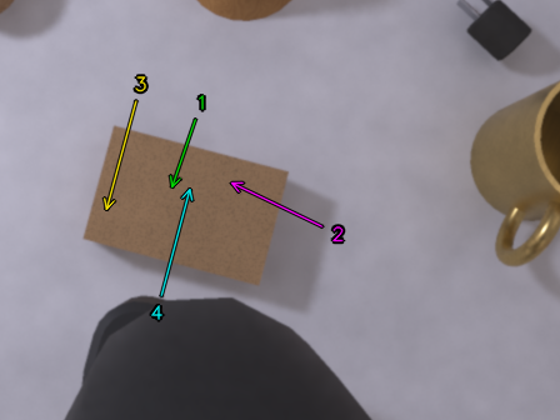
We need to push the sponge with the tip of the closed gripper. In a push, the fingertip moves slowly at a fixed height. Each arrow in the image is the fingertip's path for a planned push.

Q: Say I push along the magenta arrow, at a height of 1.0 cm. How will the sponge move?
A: It slides, and turns counterclockwise by about 10° (seen from above).
